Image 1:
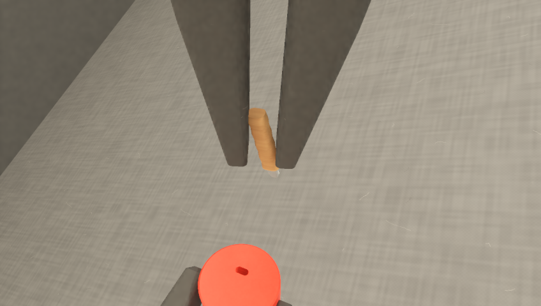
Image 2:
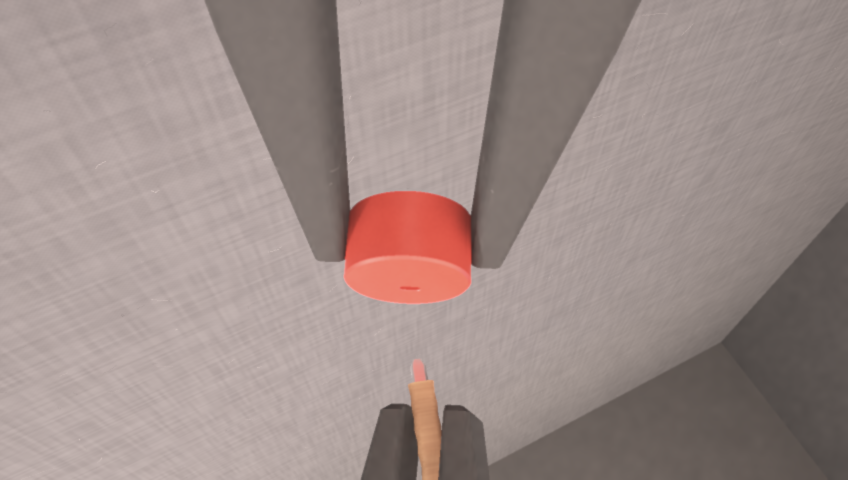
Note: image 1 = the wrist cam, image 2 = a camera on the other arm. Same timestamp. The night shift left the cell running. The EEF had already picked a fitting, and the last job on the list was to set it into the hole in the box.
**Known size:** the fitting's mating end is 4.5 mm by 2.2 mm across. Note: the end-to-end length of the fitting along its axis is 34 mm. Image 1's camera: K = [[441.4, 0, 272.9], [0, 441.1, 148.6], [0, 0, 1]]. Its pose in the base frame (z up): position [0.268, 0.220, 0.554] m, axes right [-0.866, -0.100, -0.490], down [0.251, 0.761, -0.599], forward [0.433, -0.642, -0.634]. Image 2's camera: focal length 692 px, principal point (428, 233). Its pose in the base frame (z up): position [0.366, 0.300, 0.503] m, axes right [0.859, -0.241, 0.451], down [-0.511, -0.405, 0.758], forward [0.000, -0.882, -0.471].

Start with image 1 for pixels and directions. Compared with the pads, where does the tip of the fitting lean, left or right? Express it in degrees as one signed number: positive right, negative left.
14
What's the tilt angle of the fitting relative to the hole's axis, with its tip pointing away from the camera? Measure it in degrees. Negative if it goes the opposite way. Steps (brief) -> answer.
If it were straight, the fitting would be seen about 36° from end-on
It's seen about 41° from end-on
Its back end leans 41 - 36 = 5° farther from the camera, so its tip points closer to the camera
Answer: -5
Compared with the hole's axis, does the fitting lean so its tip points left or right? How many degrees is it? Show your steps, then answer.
Tip at (274, 176)
30 mm back along its center line: (258, 122)
If it were straight, that would be at (274, 124)
The difference has a component of 15.2 px left
At about 2.91 px/mm, that's 15.2 / 2.91 = 5.2 mm
Its back end leans asin(5.2 / 30) = 10° that way, so its tip points right
Answer: Right, 10°
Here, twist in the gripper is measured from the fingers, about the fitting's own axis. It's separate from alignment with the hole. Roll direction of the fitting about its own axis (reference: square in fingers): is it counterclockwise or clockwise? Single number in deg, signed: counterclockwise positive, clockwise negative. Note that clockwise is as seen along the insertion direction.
-22
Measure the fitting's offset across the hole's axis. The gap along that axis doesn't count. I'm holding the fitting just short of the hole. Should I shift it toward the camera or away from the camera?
I should shift it toward the camera.
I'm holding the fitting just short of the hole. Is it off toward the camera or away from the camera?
It's off away from the camera.
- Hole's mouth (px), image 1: (242, 270)
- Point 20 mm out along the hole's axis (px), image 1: (238, 244)
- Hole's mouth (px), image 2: (410, 288)
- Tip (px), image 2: (416, 359)
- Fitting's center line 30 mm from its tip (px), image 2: (434, 471)
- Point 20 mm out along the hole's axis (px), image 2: (406, 374)
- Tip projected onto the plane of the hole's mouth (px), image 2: (417, 336)
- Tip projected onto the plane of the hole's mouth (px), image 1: (274, 185)
